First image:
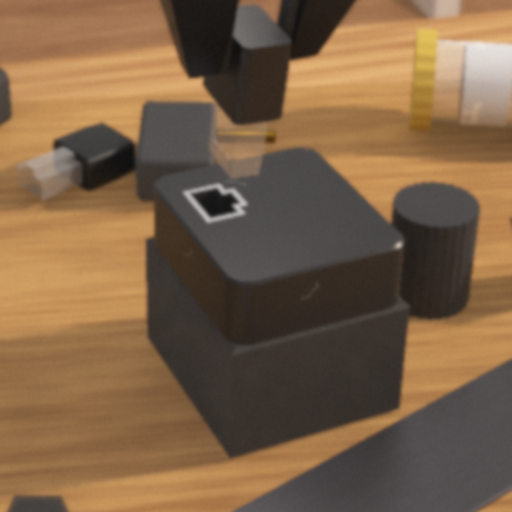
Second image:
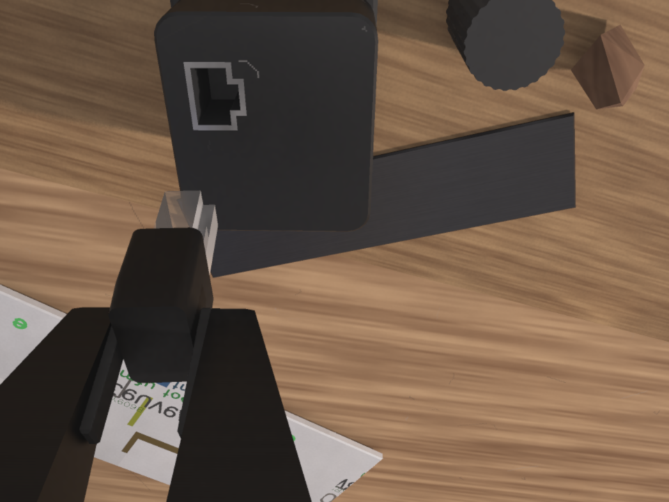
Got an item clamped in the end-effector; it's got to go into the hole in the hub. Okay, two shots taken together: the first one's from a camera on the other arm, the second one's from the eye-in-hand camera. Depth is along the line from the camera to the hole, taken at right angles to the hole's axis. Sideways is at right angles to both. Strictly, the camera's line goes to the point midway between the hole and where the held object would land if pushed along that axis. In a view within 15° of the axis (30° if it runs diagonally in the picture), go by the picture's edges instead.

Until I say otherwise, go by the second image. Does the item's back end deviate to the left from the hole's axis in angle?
no
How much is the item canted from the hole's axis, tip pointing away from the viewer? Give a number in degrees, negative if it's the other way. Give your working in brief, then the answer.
If it were straight, the item would be seen about 35° from end-on
It's seen about 38° from end-on
Its back end leans 38 - 35 = 3° away from the viewer, so its tip points toward the viewer
=> -3
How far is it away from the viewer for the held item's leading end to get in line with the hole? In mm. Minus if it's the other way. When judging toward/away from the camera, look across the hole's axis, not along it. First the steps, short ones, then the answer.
The second image: tip at x=187, y=215, hole at x=211, y=97
The first image: tip at x=233, y=162, hole at x=213, y=202
Let g be the gap along the axis, d the offset away from the second image's camera, and s the offset to the right in the second image
s ≈ 5.4 mm
In the second image it looks 21.8 mm out along the axis: 0.4 g + 0.91 d - 0.05 s = 21.8
In the first image it looks 8.7 mm out along the axis: 0.85 g - 0.52 d - 0.04 s = 8.7
Solving: g = 20.0 mm, d = 15.5 mm
=> -15.5
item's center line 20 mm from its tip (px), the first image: x=244, y=81
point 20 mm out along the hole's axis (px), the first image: x=214, y=126
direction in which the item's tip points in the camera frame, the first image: [-0.11, 0.80, 0.59]
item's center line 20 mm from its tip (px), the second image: x=170, y=287
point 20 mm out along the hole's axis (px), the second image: x=190, y=138
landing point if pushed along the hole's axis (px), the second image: x=207, y=167
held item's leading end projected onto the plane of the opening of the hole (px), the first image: x=232, y=240
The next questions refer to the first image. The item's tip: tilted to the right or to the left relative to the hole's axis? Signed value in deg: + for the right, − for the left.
-6
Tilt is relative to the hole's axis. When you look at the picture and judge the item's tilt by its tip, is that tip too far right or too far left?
The tip is too far left.
